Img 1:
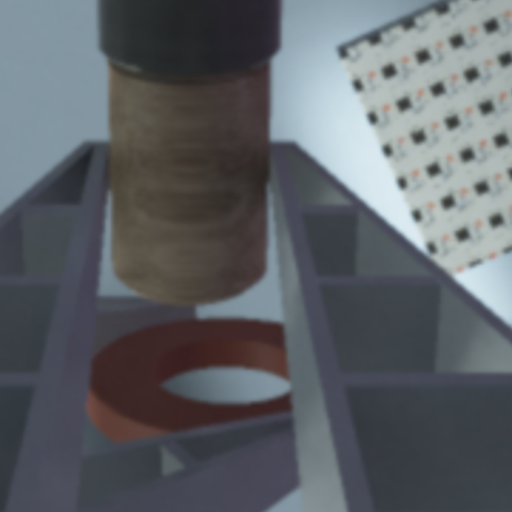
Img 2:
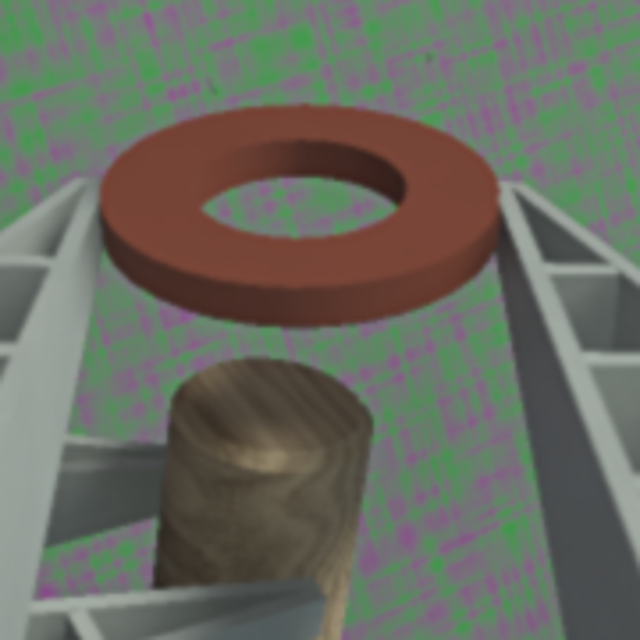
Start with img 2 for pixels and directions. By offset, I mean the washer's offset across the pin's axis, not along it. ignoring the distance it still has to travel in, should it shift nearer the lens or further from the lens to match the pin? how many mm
nearer the lens, 6 mm
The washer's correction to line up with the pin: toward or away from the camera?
Toward
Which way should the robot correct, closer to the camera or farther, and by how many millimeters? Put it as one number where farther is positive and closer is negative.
-6 mm
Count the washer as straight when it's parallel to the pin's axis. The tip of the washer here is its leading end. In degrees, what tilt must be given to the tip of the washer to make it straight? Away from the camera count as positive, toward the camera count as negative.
-4°
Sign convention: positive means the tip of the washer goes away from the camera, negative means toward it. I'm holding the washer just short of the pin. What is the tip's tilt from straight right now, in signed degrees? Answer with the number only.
4
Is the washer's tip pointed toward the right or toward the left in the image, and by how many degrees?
Toward the right, 7°
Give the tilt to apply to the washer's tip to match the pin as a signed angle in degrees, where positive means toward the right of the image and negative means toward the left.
-7°
